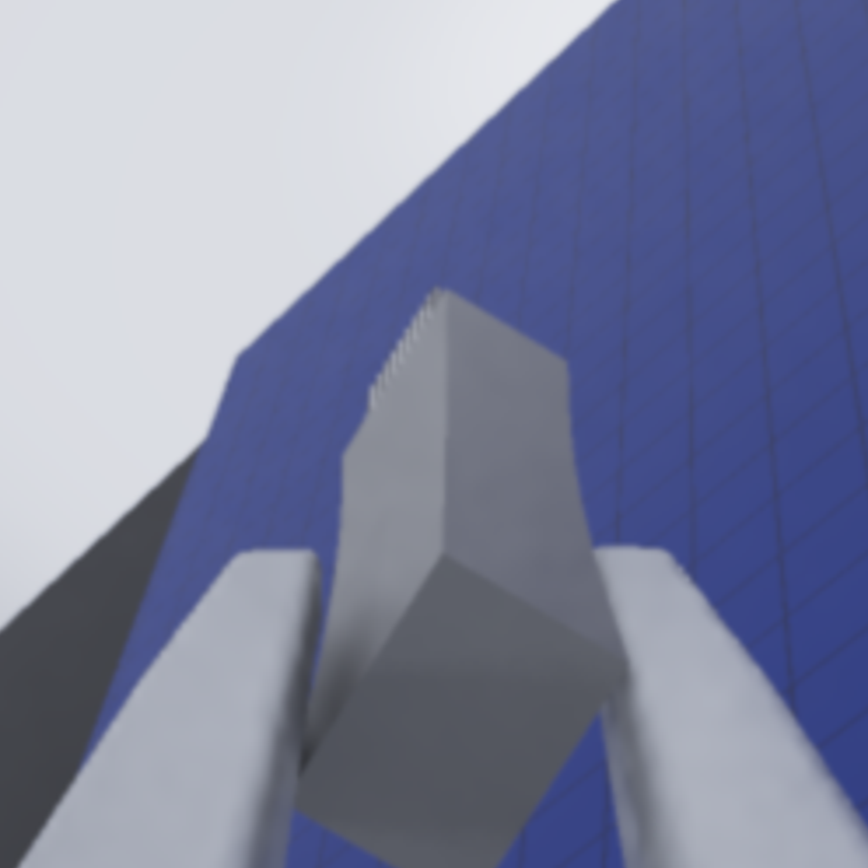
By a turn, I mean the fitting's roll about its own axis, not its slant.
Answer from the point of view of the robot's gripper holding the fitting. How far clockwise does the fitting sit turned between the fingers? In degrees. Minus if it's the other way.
+31.9

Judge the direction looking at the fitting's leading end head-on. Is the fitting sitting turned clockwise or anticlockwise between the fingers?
anticlockwise

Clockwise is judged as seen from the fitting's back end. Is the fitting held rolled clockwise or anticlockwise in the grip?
clockwise
